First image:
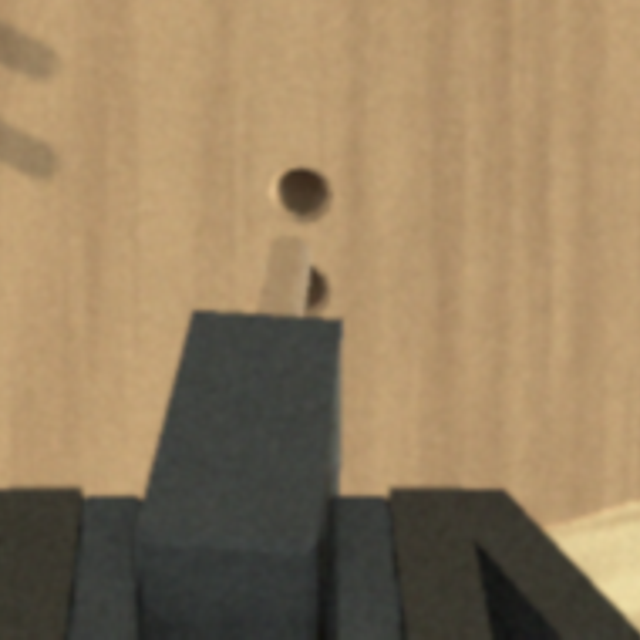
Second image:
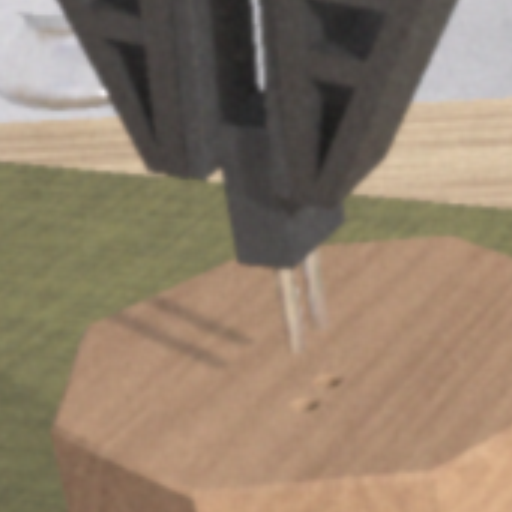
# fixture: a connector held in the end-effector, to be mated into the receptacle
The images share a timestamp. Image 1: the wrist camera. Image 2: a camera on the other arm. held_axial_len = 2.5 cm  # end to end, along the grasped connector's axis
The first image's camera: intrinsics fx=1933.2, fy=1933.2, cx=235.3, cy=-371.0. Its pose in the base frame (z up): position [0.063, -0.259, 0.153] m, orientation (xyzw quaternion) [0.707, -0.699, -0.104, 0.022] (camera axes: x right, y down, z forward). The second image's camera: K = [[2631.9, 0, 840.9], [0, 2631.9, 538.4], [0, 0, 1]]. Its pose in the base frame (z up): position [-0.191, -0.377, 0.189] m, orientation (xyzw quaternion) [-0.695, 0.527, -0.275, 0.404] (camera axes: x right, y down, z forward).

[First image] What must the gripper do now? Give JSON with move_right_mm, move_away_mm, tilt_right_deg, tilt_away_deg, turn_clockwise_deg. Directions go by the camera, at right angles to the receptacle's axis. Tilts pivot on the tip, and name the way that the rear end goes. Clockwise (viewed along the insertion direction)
{"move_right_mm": 0.0, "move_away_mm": 0.1, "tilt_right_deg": 0, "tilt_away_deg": 0, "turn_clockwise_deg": 0}

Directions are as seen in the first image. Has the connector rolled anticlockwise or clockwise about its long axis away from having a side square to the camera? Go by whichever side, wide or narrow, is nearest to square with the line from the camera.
anticlockwise

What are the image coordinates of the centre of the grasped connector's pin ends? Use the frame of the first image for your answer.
(289, 306)

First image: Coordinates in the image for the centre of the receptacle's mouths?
(300, 242)

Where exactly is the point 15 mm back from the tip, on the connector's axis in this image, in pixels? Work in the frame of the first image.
(254, 509)

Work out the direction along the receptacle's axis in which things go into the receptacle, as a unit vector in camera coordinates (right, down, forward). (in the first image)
[0.12, -0.18, 0.98]

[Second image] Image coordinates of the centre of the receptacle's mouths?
(316, 392)

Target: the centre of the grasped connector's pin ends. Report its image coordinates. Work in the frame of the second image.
(308, 337)

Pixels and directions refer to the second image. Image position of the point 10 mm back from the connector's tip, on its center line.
(293, 246)

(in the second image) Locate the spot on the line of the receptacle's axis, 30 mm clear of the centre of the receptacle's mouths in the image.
(270, 114)

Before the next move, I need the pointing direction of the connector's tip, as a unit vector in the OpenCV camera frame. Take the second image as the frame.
[0.04, 0.85, 0.52]

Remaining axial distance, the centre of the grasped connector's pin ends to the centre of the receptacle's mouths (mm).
6.2 mm

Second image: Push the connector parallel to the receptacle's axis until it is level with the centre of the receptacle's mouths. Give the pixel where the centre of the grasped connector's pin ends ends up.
(317, 392)

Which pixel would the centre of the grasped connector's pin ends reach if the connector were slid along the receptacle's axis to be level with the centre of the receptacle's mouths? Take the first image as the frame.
(300, 240)
